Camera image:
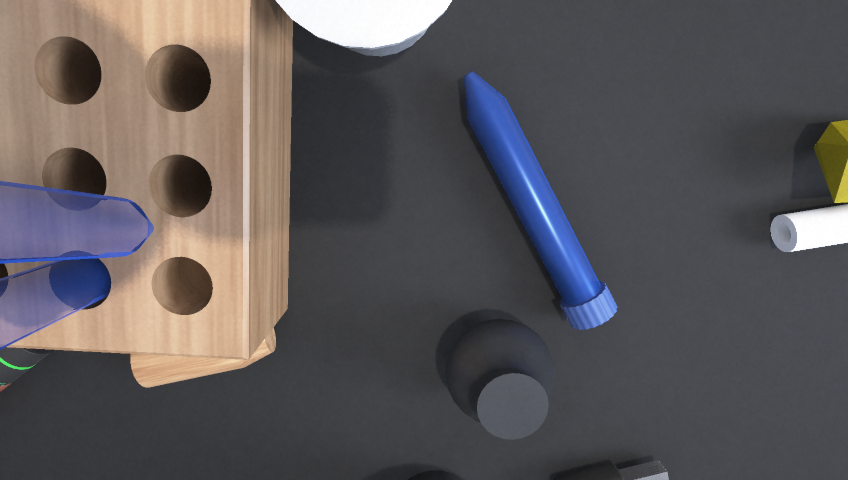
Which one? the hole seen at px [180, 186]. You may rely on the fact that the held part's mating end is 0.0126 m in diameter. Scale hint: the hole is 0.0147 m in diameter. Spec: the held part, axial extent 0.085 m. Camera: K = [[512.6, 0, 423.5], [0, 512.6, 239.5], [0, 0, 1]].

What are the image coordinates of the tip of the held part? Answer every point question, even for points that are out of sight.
(147, 228)

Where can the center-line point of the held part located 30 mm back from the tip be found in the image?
(54, 224)

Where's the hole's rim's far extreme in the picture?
(150, 193)

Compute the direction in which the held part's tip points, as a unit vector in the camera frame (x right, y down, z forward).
[0.00, 0.00, 1.00]

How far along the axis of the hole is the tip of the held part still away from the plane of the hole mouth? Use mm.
3 mm

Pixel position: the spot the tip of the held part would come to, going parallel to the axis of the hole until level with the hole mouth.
(152, 226)

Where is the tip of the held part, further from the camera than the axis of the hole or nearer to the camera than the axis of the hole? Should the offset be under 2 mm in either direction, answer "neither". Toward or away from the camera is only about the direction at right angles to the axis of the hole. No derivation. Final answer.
further

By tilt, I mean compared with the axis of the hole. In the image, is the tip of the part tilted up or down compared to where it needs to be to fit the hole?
down
